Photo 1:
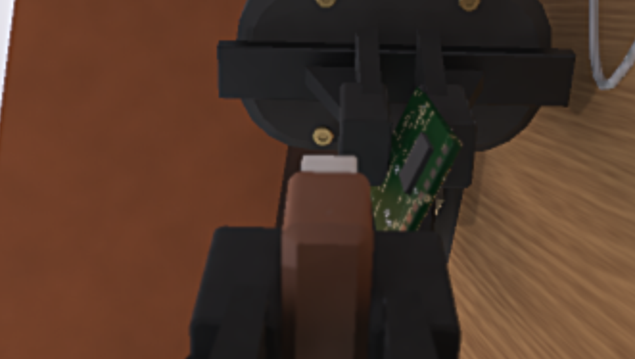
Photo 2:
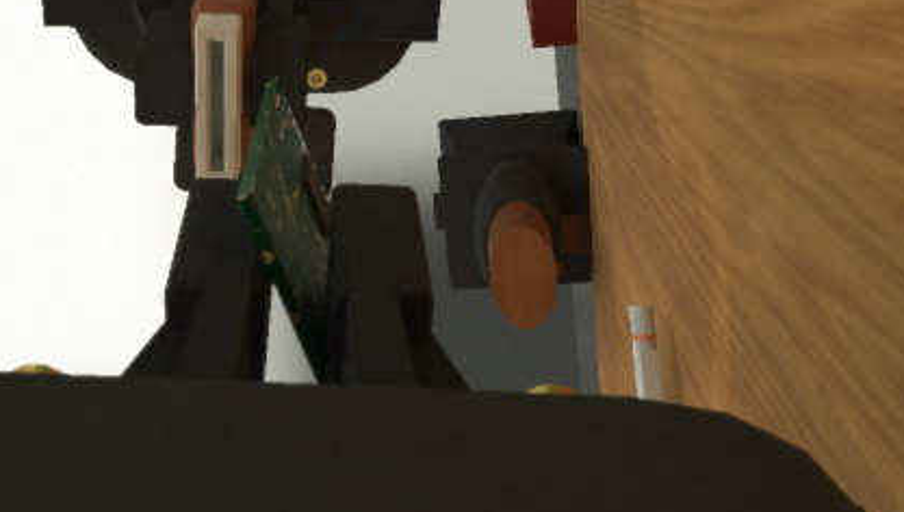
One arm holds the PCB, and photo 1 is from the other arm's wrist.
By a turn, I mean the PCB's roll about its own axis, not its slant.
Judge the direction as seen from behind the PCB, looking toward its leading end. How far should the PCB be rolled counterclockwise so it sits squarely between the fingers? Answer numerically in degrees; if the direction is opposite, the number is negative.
-24
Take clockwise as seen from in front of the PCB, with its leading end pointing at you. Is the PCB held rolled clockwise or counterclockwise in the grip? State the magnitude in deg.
Clockwise, 24 deg
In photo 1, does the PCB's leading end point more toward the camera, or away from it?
Toward
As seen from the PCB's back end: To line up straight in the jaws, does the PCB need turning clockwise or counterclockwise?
Clockwise
